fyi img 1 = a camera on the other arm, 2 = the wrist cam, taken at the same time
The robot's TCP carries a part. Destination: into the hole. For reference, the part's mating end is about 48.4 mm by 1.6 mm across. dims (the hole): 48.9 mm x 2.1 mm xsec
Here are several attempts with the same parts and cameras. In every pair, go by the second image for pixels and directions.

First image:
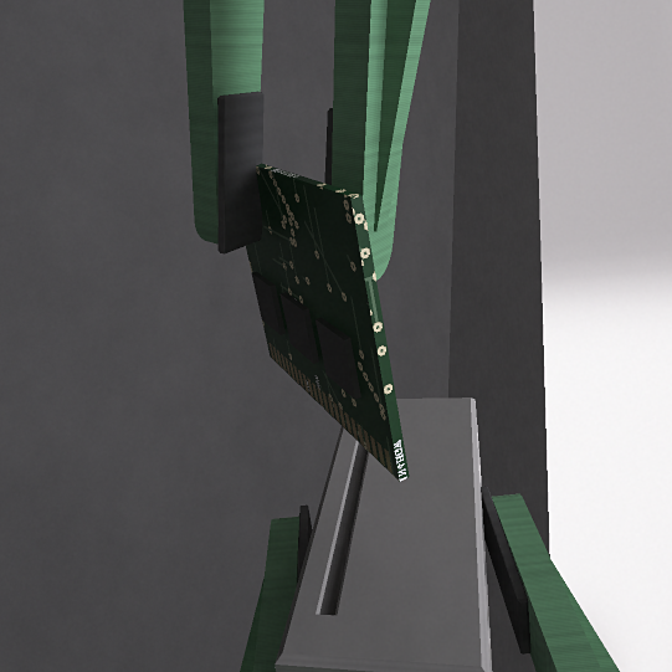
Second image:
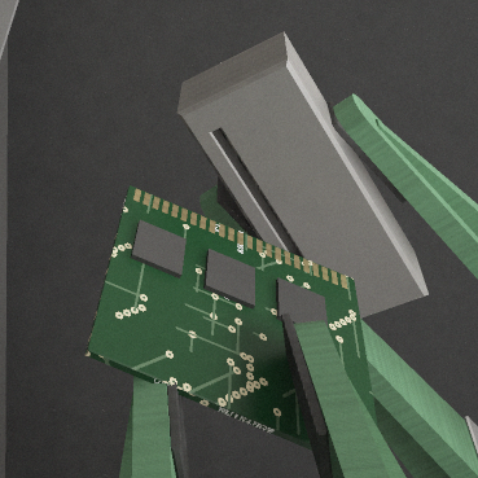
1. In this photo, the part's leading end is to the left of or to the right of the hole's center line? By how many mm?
6.8 mm left

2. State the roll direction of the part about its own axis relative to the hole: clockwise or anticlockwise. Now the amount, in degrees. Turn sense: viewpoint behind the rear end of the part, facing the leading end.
36 deg anticlockwise

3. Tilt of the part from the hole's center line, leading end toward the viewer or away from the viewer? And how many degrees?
4 deg toward

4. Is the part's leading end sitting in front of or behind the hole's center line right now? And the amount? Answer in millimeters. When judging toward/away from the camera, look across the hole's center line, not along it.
4.6 mm in front

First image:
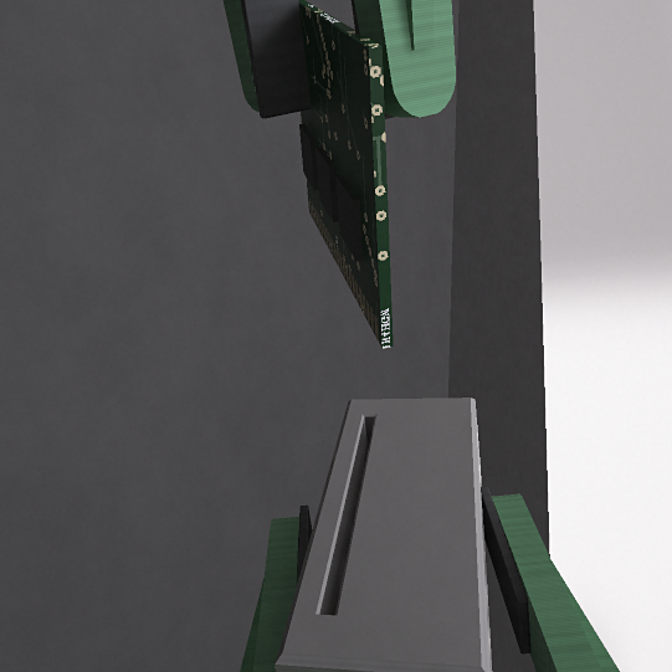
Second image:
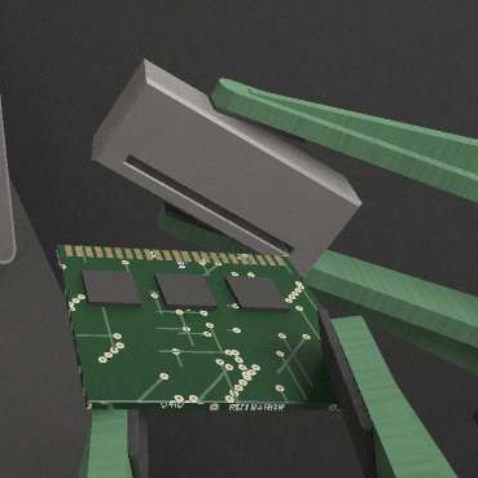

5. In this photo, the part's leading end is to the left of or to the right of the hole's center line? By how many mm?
9.8 mm left

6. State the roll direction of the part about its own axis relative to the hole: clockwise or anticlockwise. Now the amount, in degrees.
22 deg anticlockwise

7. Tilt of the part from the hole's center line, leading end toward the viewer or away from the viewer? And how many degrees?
3 deg toward

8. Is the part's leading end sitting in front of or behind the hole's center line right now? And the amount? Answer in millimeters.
9.6 mm in front

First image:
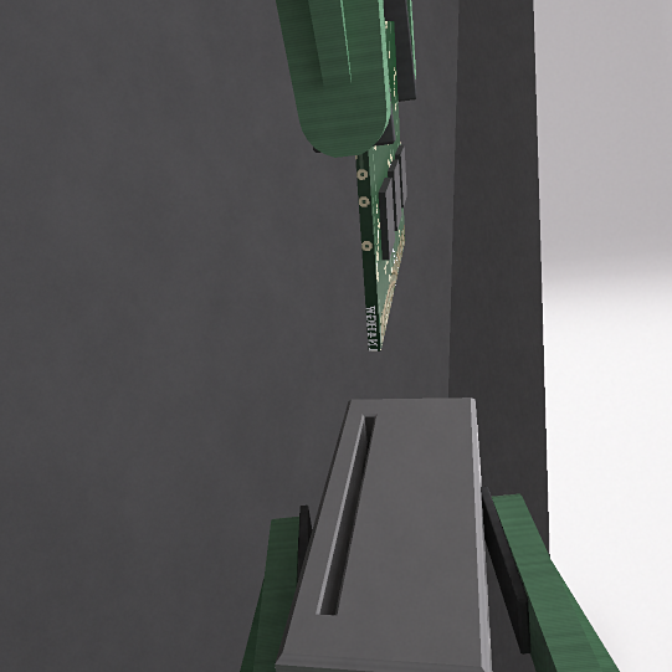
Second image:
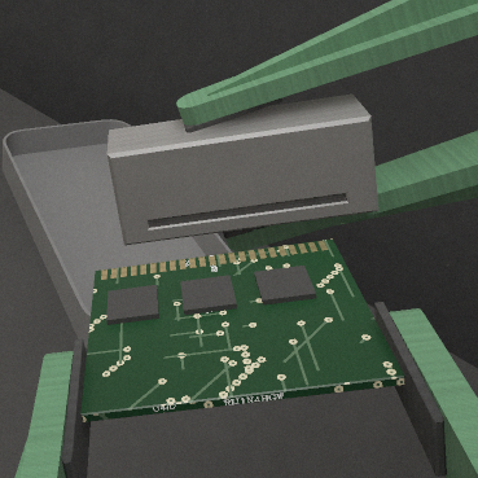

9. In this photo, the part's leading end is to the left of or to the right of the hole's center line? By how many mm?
9.8 mm left

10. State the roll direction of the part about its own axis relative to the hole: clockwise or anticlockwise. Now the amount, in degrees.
0 deg

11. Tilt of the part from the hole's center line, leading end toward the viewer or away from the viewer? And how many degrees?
3 deg away

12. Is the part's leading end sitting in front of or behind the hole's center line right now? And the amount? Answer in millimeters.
9.3 mm in front
